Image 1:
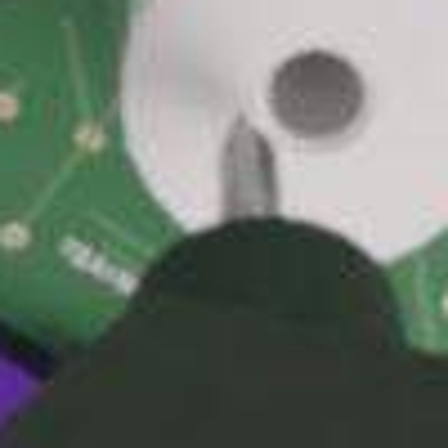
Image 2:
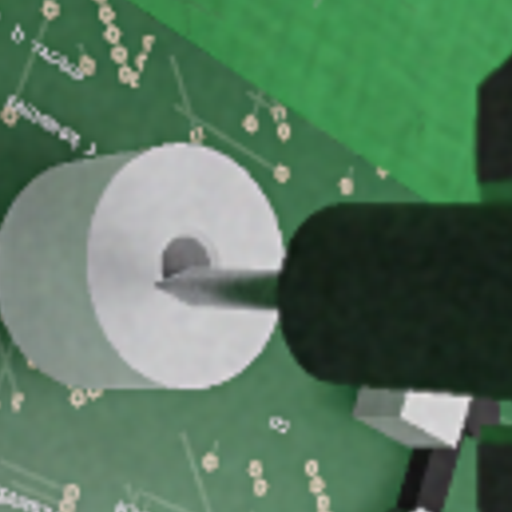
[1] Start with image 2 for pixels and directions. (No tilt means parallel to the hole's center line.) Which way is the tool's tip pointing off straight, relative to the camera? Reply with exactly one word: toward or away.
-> toward
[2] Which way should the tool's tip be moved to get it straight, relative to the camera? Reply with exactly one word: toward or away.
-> away
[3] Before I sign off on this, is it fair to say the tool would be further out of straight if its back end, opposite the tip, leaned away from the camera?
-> Yes
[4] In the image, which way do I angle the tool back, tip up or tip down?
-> Tip down
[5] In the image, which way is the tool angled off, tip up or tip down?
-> Tip up
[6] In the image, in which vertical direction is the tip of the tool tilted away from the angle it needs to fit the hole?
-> Up
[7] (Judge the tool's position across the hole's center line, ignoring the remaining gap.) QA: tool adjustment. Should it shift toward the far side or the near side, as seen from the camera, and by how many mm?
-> Far side, 3.1 mm
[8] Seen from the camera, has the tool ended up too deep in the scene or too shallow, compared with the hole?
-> Too shallow
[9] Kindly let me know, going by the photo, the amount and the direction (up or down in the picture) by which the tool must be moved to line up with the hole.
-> Up, 1.1 mm
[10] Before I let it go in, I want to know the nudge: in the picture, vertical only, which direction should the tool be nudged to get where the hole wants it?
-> Up
